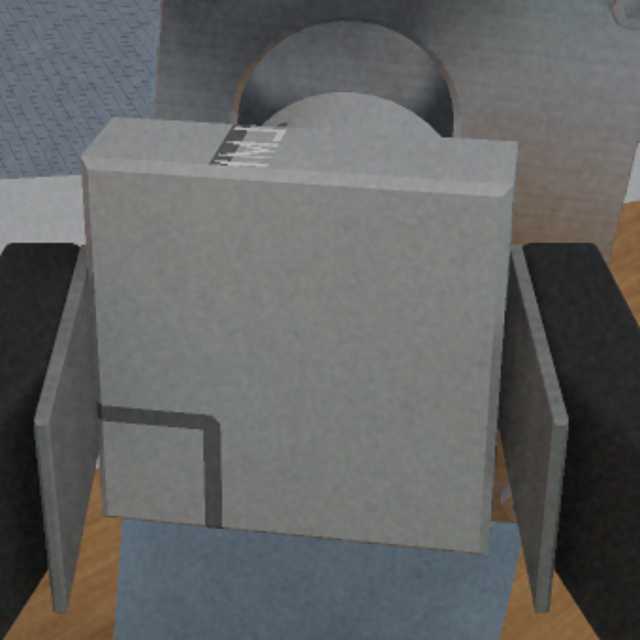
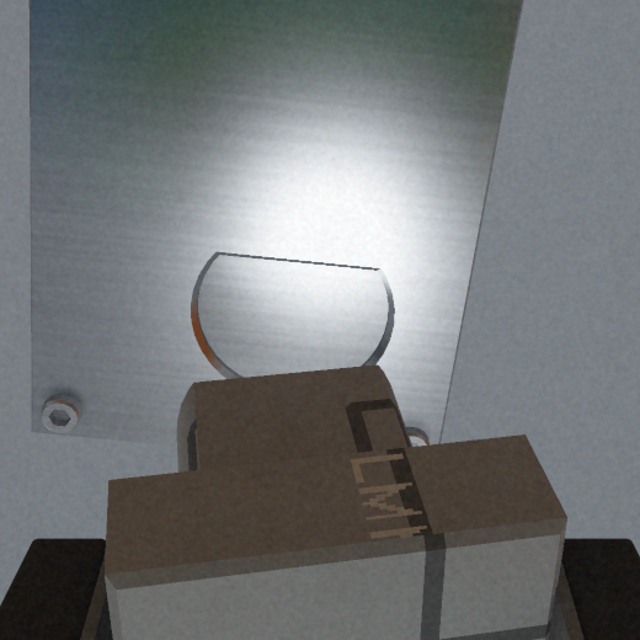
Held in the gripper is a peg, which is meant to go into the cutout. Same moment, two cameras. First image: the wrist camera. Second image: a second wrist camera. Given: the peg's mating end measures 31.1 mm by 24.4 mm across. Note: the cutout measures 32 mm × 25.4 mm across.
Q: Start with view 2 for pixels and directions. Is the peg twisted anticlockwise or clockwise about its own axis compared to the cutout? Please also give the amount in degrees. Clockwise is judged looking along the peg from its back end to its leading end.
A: 6 deg anticlockwise
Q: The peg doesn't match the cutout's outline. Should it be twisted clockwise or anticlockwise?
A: clockwise
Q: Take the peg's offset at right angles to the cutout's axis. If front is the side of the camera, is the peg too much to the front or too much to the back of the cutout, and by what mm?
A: Too much to the back, 1 mm.
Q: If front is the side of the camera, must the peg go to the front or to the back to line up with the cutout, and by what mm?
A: To the front, 1 mm.
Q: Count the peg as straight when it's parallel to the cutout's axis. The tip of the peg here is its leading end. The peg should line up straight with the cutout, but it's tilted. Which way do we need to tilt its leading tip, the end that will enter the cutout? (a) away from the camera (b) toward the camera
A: a
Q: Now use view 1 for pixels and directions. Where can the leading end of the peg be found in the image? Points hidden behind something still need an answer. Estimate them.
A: [348, 206]
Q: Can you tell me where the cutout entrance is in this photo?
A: [345, 127]
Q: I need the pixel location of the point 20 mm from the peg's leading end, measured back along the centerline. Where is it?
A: [325, 269]
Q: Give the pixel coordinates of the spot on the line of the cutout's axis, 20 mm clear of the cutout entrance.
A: [349, 185]
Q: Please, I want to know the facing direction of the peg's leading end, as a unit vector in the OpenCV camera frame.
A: [0.16, -0.42, 0.89]
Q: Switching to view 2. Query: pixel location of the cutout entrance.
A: [292, 315]
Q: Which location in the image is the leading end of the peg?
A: [288, 424]
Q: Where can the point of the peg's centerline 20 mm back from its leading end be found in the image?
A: [308, 529]
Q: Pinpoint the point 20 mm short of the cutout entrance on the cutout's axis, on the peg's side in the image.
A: [287, 382]
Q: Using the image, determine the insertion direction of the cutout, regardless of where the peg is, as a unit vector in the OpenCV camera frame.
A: [0.00, -0.39, 0.92]
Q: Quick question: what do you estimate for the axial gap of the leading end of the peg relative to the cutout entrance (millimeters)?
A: 29
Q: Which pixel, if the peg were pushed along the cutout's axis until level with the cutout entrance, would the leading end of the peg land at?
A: [295, 321]
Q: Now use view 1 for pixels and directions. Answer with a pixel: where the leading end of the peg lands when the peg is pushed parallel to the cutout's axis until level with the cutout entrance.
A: [343, 119]
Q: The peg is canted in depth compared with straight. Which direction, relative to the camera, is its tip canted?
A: Away from the camera
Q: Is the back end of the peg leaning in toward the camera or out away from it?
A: toward
